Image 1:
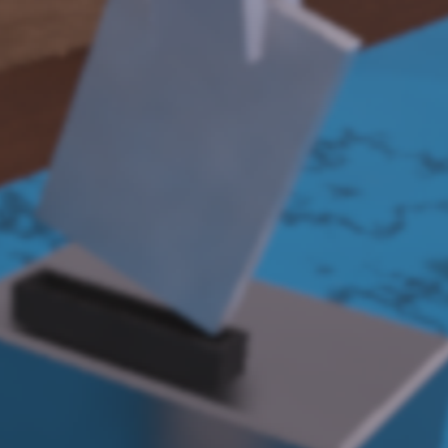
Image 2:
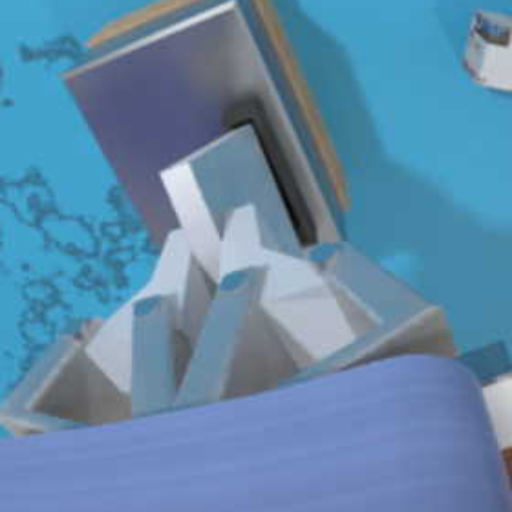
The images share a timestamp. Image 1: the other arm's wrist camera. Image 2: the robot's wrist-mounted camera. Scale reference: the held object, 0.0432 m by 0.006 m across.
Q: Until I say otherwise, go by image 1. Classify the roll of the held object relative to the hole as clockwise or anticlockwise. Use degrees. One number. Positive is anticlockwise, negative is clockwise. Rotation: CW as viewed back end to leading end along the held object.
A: 1
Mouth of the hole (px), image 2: (271, 186)
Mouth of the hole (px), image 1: (127, 305)
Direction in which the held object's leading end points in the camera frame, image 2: [0.24, -0.09, 0.97]
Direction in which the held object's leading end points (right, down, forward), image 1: [-0.31, 0.76, 0.57]

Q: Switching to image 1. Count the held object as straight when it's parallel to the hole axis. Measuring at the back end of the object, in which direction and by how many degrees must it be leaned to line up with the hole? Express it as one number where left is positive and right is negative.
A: +15°
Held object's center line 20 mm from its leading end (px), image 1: (164, 184)

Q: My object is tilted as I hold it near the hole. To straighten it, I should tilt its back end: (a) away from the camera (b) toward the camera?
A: a

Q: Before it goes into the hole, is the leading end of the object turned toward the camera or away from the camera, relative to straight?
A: away
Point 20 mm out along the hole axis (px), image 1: (134, 209)
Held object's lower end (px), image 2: (270, 199)
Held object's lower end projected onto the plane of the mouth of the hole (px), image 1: (127, 305)
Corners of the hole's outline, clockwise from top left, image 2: (230, 125), (251, 117), (308, 241), (288, 247)
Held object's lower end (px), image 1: (129, 269)
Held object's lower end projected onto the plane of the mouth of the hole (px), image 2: (271, 186)
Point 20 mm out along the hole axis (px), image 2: (267, 223)
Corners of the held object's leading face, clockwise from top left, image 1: (33, 216), (51, 207), (229, 323), (213, 335)
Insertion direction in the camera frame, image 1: [-0.06, 0.89, 0.45]
